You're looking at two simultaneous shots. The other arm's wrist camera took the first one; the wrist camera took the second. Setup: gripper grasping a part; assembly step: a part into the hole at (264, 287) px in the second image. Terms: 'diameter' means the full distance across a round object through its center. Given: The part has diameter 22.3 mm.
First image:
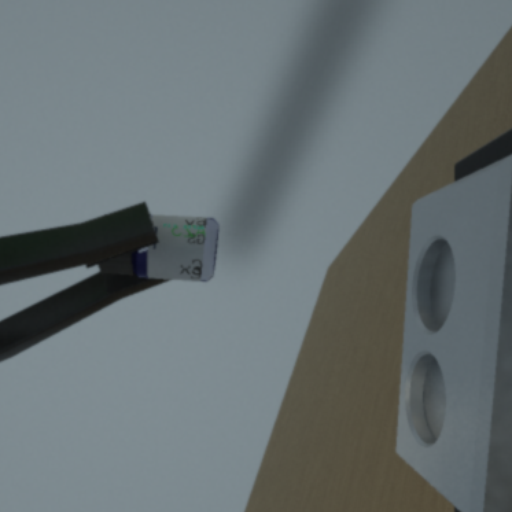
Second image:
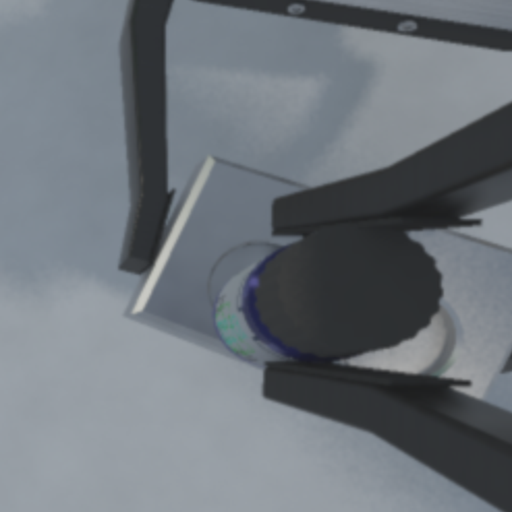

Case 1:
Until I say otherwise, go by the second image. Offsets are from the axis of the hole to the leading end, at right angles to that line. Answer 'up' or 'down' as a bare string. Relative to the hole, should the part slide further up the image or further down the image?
up
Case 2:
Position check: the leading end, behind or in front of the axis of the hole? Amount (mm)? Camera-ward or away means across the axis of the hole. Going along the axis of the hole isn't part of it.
20.7 mm in front
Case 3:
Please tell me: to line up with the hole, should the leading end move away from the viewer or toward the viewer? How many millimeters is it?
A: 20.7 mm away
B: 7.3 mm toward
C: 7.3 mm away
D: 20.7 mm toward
A
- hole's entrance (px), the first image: (431, 285)
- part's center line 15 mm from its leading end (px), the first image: (173, 248)
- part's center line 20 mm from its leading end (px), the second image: (308, 304)
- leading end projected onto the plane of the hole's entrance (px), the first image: (410, 246)
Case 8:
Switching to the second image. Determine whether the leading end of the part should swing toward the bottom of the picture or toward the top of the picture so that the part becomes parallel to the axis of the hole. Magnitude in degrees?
5° up
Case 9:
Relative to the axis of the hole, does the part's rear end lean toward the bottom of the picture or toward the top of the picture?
up
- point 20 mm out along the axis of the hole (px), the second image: (294, 281)
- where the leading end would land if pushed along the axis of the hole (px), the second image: (189, 326)
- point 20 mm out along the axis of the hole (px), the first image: (355, 285)
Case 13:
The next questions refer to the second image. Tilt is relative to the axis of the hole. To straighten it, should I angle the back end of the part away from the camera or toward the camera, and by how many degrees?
Away from the camera, 2 degrees
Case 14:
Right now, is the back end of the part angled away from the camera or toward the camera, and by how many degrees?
Toward the camera, 2 degrees
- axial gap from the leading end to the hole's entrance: 60.7 mm
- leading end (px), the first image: (215, 250)
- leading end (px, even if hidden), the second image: (271, 317)
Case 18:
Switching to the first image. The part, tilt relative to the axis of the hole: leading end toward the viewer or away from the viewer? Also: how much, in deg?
3° away
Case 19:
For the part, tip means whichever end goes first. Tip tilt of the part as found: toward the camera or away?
As found, the tip is tilted 3° away from the camera.
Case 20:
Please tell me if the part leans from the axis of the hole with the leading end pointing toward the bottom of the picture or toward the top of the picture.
down
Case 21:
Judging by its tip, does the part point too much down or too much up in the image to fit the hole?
down
